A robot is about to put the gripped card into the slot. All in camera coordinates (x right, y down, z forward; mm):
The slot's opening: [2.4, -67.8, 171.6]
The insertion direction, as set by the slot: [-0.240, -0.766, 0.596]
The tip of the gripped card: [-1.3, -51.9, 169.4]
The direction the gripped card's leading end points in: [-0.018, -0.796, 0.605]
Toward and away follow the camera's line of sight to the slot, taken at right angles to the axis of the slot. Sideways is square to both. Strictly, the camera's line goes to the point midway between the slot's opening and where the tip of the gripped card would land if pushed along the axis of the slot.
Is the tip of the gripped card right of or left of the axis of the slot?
left

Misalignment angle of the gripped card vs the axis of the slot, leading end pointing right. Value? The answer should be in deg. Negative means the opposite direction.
12

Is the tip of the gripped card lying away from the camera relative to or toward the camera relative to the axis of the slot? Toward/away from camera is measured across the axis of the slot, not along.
away
